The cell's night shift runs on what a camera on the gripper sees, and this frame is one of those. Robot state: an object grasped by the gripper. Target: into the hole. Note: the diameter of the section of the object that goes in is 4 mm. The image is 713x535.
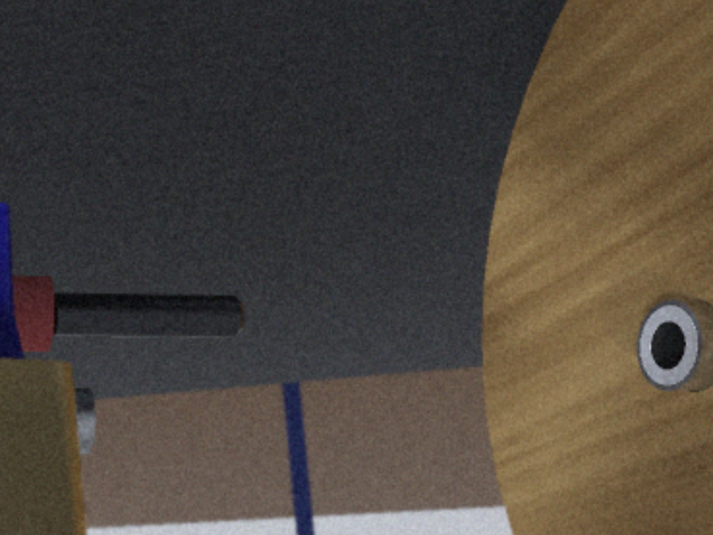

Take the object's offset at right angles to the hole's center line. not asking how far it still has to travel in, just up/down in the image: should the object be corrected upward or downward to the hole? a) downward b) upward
a

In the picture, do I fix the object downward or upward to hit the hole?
Fix it downward in the picture.

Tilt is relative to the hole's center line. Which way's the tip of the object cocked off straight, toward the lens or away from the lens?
Toward

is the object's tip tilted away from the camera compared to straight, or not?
no
